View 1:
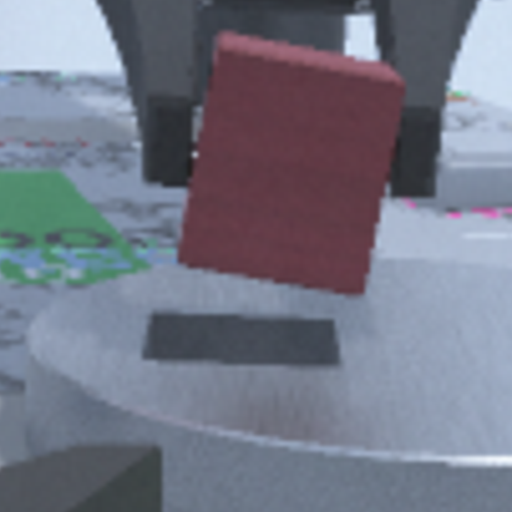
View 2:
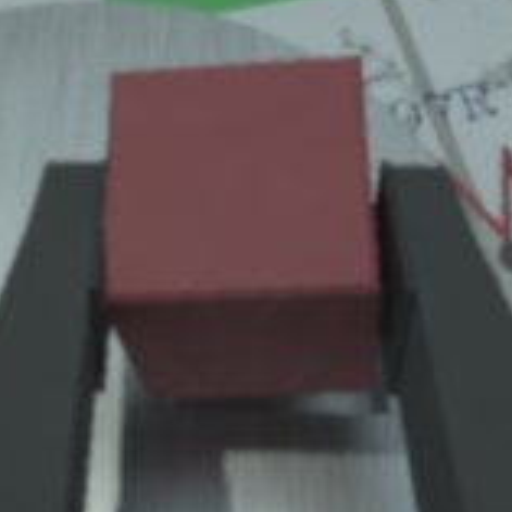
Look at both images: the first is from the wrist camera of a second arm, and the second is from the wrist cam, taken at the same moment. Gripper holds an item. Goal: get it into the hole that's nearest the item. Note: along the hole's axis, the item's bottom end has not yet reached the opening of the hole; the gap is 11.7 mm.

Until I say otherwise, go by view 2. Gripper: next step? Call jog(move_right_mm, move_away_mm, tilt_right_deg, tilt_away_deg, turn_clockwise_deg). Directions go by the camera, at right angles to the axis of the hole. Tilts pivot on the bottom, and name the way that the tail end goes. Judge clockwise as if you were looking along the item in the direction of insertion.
jog(3.0, 3.2, 7, 3, 1)
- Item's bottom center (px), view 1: (267, 265)
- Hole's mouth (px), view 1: (242, 338)
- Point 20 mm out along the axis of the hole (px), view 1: (249, 217)
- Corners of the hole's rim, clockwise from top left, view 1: (150, 311), (334, 319), (343, 368), (140, 360)
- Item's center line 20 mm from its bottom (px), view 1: (291, 145)
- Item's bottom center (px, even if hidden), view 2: (259, 292)
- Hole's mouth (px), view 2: (278, 309)
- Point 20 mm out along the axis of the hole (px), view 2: (289, 248)
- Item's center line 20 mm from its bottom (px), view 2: (246, 229)
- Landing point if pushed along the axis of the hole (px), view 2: (255, 325)
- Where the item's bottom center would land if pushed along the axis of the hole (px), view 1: (263, 335)
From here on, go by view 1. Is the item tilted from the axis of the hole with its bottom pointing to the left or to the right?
Left
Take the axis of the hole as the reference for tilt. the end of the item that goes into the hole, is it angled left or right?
left
